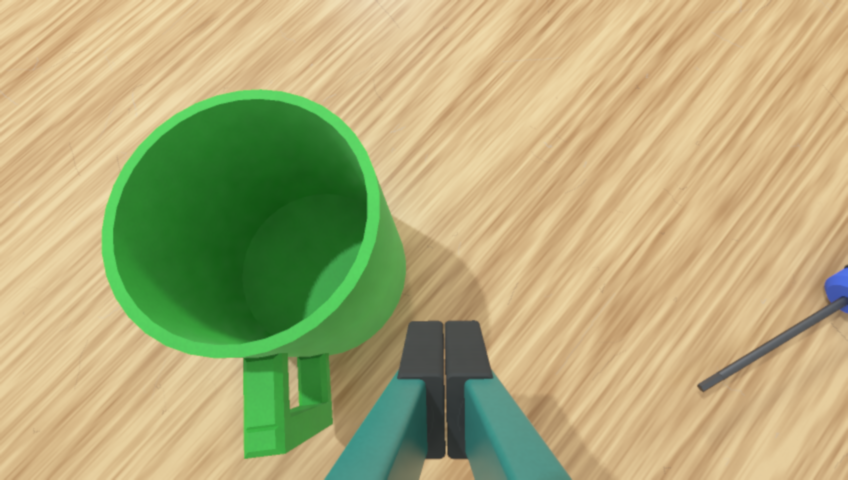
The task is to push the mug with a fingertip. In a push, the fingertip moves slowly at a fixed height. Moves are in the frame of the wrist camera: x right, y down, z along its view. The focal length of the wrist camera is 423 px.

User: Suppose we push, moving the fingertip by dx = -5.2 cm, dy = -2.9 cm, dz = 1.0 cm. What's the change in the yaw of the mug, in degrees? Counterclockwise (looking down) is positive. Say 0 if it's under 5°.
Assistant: 0

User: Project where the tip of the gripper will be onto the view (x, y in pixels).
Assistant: (275, 252)

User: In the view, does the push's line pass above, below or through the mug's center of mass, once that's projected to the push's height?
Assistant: Through it

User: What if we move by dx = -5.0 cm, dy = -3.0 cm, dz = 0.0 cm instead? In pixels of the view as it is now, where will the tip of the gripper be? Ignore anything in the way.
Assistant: (273, 250)

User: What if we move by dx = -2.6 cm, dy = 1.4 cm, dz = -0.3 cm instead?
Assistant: (352, 404)
